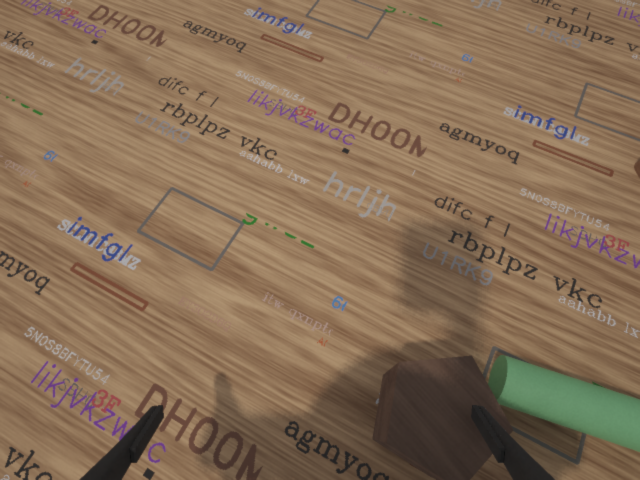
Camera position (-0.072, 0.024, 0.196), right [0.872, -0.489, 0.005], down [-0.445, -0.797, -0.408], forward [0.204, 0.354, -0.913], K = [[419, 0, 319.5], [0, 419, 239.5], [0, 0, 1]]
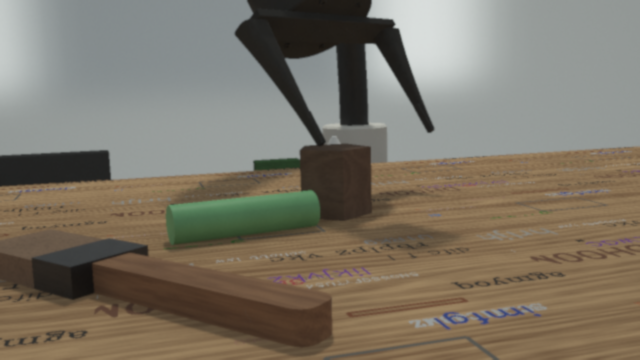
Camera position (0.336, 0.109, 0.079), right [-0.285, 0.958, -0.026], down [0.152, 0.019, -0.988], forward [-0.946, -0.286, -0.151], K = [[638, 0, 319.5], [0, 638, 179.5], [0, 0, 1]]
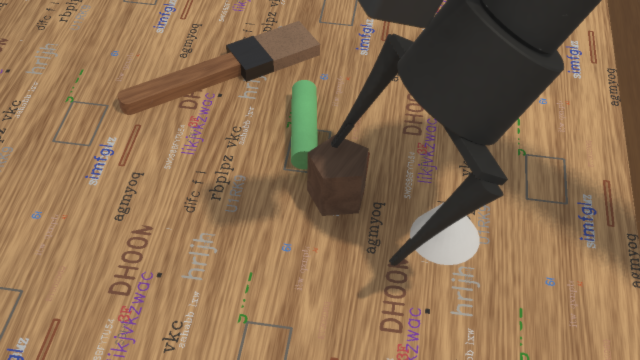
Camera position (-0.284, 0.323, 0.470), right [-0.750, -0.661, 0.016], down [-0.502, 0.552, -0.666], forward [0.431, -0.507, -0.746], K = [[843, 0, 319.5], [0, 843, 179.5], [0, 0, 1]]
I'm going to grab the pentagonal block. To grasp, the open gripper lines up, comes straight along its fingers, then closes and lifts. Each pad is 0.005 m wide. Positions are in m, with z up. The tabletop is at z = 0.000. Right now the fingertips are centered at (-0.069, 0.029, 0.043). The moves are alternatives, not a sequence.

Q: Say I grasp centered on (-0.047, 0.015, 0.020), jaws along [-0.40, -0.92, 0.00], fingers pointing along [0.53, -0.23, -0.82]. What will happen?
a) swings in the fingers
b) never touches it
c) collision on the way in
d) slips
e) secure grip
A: d

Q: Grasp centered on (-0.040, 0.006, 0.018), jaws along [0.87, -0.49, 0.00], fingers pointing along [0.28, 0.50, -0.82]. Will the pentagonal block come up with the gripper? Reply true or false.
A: true

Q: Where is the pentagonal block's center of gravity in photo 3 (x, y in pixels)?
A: (338, 176)

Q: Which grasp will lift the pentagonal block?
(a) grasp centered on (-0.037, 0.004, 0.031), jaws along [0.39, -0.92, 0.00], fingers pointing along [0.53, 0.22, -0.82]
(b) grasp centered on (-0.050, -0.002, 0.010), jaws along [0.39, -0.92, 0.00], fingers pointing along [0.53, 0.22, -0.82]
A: (a)

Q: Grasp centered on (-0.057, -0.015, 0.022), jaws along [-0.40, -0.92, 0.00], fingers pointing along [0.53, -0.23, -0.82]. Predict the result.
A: A finger catches its edge, and pushes it aside.

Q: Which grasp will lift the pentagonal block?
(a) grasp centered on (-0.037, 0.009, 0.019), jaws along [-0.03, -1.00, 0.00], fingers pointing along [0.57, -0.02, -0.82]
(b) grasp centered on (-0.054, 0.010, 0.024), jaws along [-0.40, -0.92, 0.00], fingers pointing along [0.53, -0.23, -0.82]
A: (a)

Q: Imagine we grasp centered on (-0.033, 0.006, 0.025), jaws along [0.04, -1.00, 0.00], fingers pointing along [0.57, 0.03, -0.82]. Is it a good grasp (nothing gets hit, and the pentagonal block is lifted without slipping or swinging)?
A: Yes

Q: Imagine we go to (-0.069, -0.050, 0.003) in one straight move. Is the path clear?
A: No.
